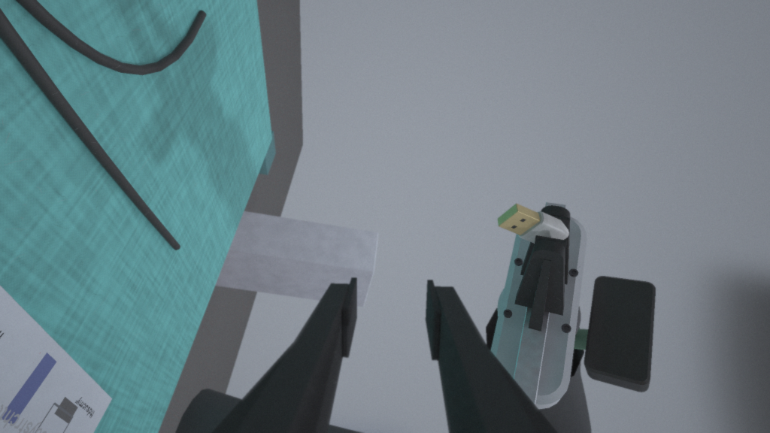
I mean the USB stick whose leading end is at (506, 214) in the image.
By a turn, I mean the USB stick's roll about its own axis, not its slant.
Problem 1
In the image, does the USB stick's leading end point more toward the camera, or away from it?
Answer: toward
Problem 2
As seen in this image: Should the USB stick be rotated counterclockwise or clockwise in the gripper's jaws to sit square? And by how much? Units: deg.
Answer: clockwise, 17°
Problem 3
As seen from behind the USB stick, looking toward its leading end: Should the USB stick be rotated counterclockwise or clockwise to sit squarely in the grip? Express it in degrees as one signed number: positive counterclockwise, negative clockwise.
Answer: +17
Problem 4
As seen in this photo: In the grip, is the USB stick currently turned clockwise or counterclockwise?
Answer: counterclockwise
